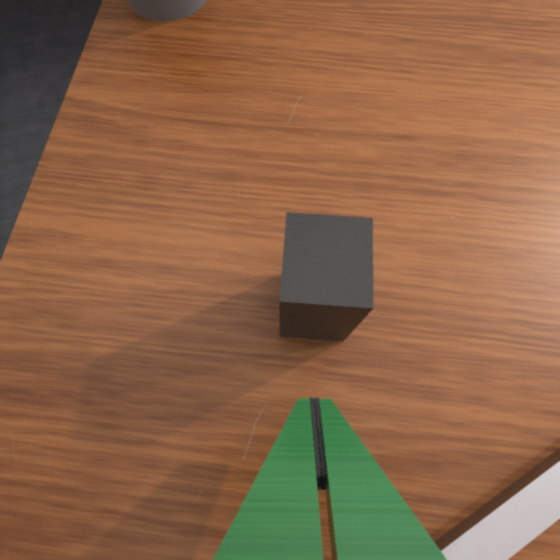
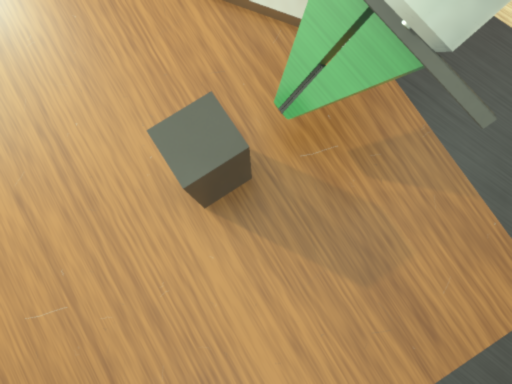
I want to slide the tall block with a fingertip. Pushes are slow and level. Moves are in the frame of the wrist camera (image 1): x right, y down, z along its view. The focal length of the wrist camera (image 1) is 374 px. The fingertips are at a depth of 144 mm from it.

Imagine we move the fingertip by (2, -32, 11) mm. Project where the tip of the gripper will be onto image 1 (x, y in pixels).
(316, 317)

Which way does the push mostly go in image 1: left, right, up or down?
up

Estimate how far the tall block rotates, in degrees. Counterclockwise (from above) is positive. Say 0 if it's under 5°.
0

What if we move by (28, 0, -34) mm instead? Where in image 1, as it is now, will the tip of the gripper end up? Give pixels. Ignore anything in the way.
(419, 442)

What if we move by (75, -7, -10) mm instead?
(526, 393)

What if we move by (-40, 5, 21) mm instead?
(219, 399)

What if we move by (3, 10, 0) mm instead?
(321, 430)

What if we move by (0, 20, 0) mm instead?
(313, 456)
